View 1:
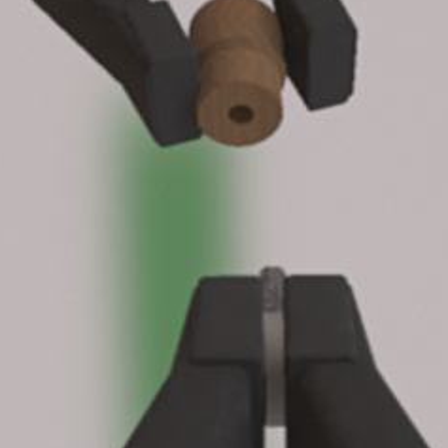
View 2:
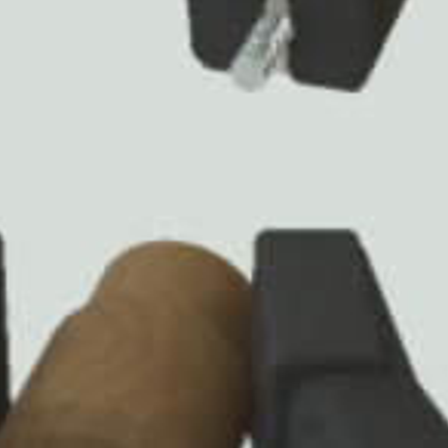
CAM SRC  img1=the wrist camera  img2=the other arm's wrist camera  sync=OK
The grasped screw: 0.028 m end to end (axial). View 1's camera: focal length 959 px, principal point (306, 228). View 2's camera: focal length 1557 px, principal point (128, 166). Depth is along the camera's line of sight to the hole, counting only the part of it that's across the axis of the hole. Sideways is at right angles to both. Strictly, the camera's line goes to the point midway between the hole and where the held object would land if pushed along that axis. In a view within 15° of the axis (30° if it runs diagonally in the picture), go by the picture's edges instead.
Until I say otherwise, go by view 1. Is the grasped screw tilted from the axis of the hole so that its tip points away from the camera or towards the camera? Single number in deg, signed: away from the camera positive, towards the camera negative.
3
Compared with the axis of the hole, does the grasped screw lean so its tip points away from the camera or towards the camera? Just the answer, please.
away
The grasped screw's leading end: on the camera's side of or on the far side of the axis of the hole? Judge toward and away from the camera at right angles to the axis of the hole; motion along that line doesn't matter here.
camera's side
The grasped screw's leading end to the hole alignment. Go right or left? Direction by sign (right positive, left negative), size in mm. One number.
-4
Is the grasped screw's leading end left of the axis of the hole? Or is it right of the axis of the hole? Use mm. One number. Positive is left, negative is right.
-4
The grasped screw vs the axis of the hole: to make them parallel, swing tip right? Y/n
no
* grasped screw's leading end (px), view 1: (272, 273)
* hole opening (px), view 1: (240, 115)
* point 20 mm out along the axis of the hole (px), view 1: (244, 181)
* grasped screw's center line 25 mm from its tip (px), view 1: (274, 389)
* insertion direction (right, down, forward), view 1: [-0.09, -0.73, 0.68]
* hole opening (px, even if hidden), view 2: (181, 313)
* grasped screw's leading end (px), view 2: (247, 76)
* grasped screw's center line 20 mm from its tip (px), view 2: (286, 8)
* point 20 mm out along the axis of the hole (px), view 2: (225, 216)
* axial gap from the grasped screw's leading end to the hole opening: 48 mm
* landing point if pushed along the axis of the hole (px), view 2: (146, 276)
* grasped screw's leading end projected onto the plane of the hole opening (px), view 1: (257, 100)
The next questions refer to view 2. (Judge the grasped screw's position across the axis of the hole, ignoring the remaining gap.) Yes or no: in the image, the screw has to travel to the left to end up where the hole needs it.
No
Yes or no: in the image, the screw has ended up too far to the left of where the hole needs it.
Yes
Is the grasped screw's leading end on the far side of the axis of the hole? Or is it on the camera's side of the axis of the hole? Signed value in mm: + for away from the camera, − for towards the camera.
-2
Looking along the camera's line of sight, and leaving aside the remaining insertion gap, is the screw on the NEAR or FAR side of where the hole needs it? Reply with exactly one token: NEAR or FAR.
NEAR
